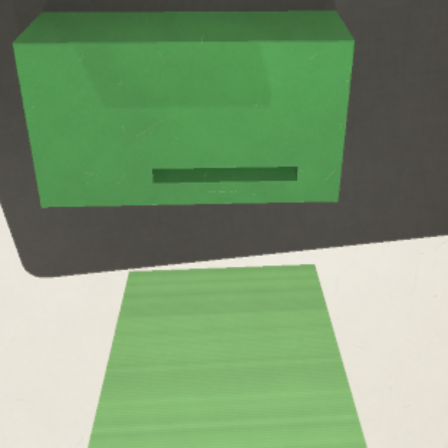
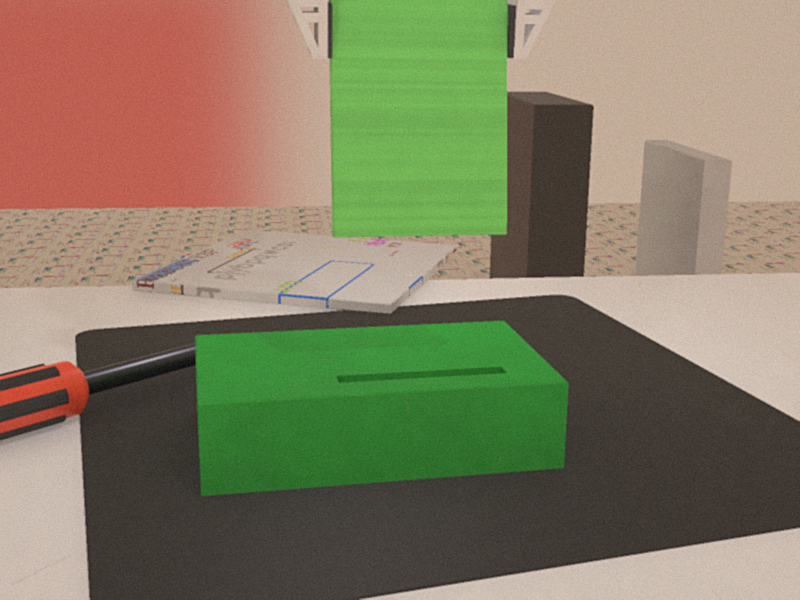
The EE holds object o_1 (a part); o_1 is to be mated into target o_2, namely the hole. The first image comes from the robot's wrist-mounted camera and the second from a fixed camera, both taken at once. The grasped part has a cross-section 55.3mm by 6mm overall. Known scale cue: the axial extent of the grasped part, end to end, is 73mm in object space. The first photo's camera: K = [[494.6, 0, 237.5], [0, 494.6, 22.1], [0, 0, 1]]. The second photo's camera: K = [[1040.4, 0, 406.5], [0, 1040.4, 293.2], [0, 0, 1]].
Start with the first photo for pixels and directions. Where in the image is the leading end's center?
(222, 275)
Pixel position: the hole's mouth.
(225, 174)
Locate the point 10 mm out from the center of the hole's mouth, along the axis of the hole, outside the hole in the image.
(225, 192)
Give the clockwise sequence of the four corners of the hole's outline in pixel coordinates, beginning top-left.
(152, 169), (297, 166), (296, 180), (153, 183)
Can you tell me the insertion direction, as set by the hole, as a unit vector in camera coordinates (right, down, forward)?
[-0.04, -0.37, 0.93]
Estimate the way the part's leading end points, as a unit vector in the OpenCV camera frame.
[-0.05, -0.22, 0.97]
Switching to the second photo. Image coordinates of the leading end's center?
(420, 235)
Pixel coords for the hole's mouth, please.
(422, 374)
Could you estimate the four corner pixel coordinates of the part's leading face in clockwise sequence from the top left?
(332, 236), (501, 233), (506, 234), (334, 237)
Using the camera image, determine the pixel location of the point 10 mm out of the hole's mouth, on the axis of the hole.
(422, 345)
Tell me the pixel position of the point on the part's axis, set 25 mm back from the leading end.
(419, 155)
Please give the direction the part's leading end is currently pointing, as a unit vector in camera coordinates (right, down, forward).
[0.01, 0.99, 0.11]
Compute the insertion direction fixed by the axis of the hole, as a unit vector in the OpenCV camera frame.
[-0.01, 0.97, 0.26]
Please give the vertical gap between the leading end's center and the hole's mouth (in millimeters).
46.5
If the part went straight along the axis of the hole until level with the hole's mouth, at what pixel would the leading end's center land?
(417, 374)
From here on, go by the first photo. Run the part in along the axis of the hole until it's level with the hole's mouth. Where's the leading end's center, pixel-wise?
(221, 174)
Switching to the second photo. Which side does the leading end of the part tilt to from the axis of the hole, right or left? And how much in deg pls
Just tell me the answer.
1 degree right
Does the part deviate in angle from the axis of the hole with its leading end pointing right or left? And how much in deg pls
1 degree right
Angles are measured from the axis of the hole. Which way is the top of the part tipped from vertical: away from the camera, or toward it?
away
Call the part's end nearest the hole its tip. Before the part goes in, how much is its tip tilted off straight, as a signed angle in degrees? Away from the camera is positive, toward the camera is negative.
-9°
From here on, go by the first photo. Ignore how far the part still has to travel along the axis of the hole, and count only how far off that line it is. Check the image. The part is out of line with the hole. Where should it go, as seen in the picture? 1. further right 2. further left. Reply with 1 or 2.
1
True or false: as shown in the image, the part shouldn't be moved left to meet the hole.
True
